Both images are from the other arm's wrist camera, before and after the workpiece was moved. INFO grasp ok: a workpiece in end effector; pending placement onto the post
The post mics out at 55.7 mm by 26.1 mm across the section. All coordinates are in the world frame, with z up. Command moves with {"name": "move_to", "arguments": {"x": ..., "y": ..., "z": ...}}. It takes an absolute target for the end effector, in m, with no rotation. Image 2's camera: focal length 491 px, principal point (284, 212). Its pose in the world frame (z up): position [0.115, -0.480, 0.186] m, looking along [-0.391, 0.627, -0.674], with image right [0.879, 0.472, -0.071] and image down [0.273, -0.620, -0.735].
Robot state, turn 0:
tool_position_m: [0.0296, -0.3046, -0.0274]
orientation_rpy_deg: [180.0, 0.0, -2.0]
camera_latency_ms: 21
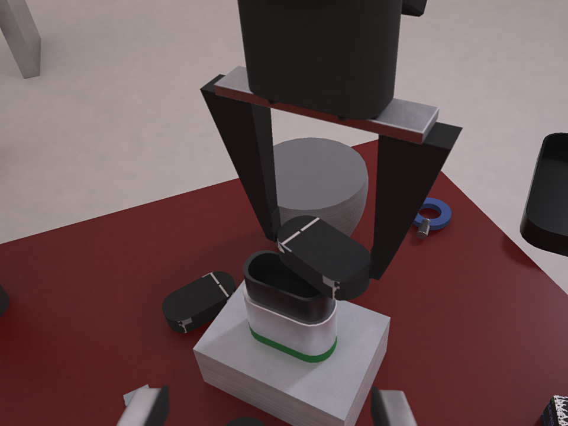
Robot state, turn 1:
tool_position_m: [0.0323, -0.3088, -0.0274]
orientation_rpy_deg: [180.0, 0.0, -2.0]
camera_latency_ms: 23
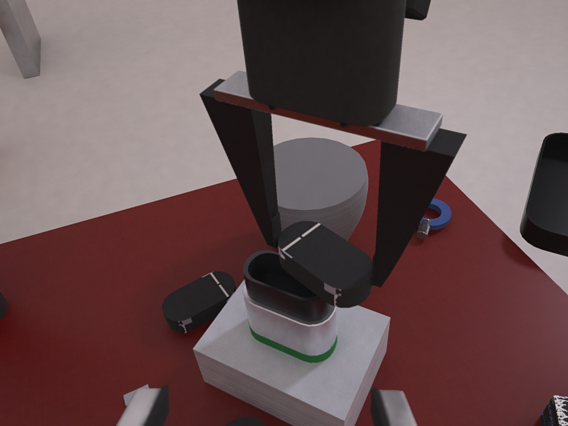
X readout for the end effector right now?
0.0323
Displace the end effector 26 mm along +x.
{"name": "move_to", "arguments": {"x": 0.0583, "y": -0.3088, "z": -0.0274}}
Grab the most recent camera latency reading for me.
23 ms
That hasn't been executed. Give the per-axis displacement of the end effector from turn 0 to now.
[0.0027, -0.0042, 0.0000]
